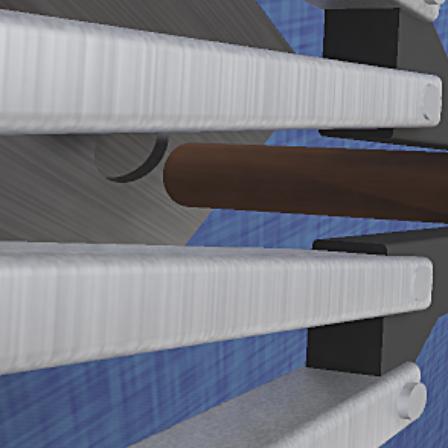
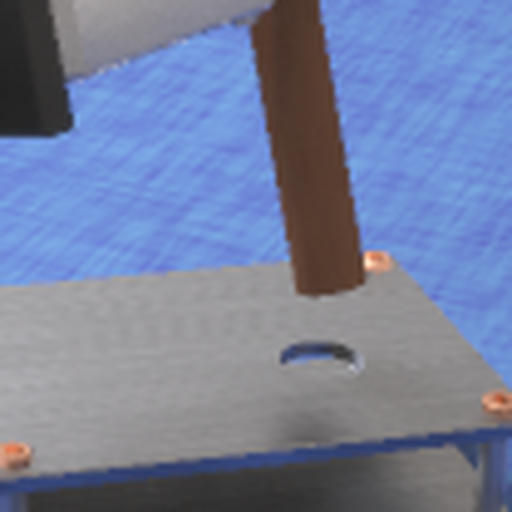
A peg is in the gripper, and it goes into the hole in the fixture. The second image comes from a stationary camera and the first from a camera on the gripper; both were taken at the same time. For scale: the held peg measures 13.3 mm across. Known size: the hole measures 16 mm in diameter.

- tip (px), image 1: (191, 174)
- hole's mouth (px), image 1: (133, 147)
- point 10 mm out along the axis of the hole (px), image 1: (169, 163)
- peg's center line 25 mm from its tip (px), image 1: (296, 180)
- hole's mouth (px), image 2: (322, 360)
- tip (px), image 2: (331, 285)
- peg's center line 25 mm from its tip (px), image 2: (308, 154)
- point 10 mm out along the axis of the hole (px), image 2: (326, 313)
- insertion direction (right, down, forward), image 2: [-0.02, 0.91, 0.42]
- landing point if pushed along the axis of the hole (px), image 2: (324, 361)
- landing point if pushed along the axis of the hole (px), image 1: (133, 148)
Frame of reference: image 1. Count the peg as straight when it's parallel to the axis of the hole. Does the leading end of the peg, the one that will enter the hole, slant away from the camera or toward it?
away
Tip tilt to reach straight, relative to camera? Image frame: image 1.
6.7° toward the camera.
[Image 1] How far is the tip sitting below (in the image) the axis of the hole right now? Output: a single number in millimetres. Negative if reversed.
0.3
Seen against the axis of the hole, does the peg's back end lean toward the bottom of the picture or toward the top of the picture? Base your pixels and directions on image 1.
up
